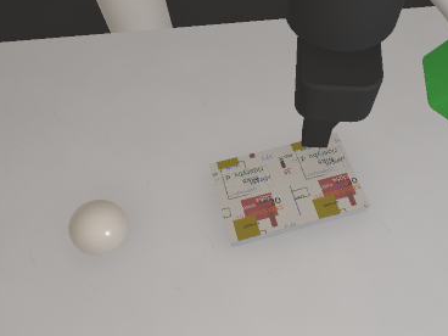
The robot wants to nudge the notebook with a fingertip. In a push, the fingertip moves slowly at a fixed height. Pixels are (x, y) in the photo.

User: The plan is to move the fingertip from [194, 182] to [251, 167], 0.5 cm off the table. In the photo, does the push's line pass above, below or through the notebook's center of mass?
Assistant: Above it

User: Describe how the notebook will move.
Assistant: It slides, and turns clockwise by about 20° (seen from above).
